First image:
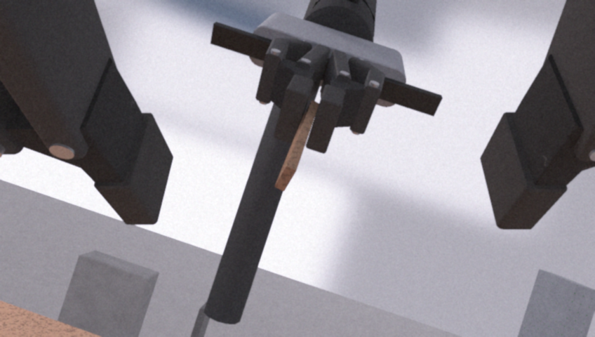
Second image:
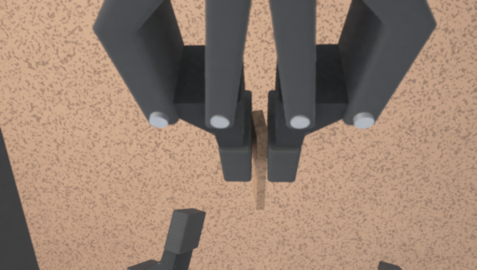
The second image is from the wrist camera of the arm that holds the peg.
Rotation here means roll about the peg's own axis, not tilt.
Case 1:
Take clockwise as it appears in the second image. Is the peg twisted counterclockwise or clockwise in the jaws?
counterclockwise
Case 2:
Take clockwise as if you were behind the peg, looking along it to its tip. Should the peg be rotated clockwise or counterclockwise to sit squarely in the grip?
clockwise
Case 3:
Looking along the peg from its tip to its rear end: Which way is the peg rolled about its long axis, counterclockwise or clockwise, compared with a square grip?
clockwise
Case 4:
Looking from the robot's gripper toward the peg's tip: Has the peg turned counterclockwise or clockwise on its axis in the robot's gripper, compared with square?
counterclockwise
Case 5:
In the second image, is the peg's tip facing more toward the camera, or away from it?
away
